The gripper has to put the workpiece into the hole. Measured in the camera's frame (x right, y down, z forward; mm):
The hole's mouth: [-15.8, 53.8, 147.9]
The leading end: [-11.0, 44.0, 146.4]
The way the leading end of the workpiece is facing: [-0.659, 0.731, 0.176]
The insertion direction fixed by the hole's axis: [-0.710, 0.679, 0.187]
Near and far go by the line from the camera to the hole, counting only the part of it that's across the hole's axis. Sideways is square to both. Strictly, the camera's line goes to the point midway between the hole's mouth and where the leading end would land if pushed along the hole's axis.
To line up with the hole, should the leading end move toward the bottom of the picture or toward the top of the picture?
Down
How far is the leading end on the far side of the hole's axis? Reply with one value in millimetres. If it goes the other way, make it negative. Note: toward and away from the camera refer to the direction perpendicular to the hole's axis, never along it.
-0.2
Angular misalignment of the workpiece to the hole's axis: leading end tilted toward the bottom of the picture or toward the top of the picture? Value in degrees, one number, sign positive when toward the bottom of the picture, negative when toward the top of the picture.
+4.2
